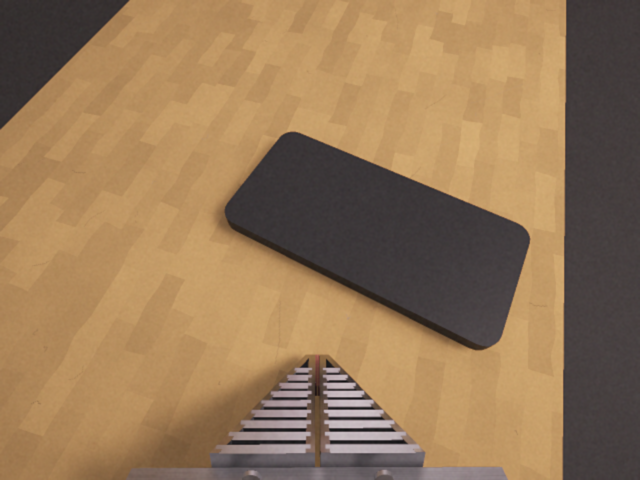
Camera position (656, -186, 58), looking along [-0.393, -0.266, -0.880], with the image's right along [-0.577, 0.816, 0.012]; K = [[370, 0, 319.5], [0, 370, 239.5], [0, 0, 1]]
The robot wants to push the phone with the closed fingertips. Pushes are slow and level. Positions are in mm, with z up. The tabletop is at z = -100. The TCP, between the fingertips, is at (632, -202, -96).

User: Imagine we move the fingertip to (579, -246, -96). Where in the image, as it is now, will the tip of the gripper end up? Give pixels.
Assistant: (306, 214)

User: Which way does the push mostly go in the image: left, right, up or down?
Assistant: up

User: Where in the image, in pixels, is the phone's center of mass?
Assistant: (373, 226)

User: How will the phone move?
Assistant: It slides, and turns clockwise by about 20° (seen from above).
